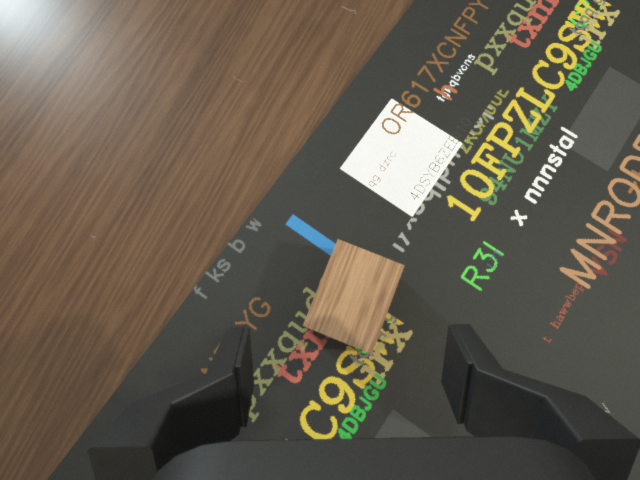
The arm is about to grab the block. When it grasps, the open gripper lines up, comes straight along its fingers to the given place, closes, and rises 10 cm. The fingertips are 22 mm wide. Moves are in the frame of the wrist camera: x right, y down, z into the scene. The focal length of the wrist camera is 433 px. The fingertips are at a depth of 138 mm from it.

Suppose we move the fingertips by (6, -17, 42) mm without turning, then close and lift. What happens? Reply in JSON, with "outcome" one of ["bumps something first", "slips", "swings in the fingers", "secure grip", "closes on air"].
{"outcome": "secure grip"}

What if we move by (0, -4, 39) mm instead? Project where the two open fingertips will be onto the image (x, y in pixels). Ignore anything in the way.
(267, 321) and (416, 319)

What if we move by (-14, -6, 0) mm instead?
(207, 338) and (399, 336)

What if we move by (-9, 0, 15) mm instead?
(234, 344) and (407, 342)

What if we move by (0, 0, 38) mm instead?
(266, 331) and (417, 329)

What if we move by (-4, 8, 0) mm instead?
(240, 383) and (432, 380)

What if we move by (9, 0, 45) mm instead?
(291, 328) and (435, 326)
